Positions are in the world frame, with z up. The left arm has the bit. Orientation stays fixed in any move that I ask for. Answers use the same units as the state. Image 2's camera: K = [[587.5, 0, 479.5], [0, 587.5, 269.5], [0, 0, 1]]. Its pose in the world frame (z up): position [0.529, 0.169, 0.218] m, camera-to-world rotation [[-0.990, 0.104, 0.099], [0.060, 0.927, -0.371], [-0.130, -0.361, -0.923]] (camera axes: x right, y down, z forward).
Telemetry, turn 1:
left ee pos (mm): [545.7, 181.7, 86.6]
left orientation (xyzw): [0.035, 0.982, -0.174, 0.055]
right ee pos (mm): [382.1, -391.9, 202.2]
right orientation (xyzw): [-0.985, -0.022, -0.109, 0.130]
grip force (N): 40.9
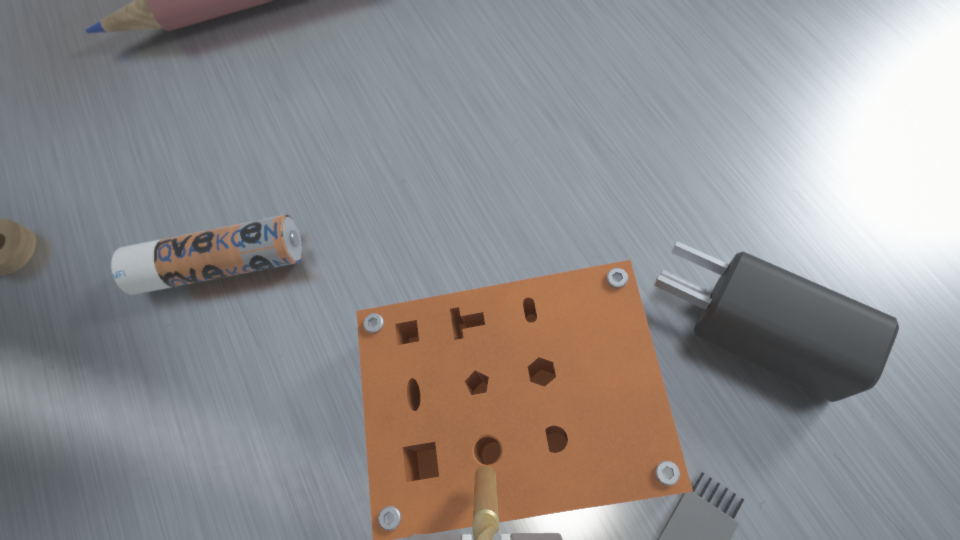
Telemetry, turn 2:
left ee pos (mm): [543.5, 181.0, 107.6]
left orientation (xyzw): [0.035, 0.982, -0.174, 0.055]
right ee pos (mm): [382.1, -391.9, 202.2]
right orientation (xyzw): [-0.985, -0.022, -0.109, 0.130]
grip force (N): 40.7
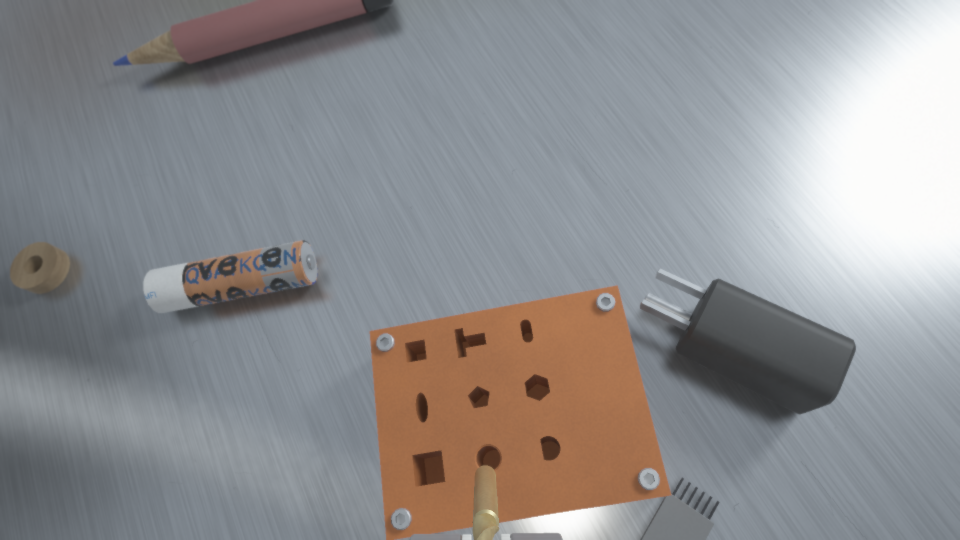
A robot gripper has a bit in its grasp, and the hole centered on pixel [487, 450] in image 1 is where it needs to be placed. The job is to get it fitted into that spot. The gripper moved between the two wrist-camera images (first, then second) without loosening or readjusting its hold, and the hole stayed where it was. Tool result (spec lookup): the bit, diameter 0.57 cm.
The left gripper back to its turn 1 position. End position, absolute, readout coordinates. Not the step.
[545.7, 181.7, 86.6]
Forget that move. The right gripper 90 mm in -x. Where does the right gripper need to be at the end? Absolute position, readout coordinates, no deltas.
[292.1, -391.9, 202.2]
